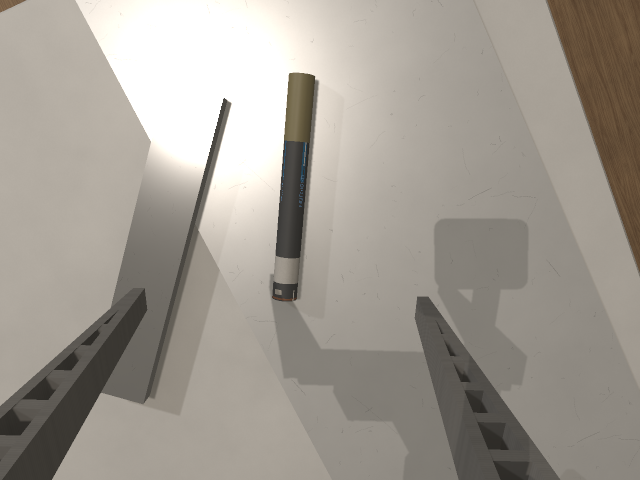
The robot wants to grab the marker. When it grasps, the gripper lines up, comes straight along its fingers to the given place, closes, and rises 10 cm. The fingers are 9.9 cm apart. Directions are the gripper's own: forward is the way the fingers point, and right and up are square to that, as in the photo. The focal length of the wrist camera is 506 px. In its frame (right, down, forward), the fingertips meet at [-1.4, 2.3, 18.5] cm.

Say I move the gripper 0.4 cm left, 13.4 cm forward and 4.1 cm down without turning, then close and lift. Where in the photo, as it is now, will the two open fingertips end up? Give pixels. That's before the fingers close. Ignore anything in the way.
[215, 247] and [369, 252]

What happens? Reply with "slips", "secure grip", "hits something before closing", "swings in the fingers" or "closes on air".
secure grip

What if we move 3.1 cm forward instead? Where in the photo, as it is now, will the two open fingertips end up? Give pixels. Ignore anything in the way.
[169, 262] and [403, 269]
